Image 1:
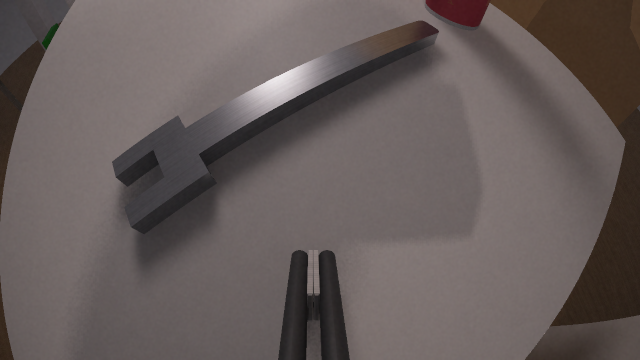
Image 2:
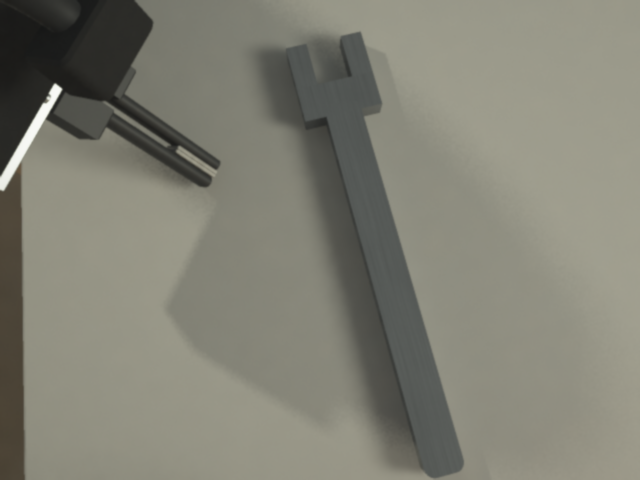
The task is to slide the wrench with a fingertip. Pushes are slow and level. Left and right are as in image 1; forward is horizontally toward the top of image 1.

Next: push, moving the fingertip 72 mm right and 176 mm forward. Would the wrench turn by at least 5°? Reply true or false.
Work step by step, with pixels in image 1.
The push goes from (313, 262) to (403, 32).
In image 1, it goes mostly up.
The center of mass is at (295, 89).
The push's line passes right of the center of mass.
Pushing up, right of the center of mass, turns it counterclockwise.
Answer: true
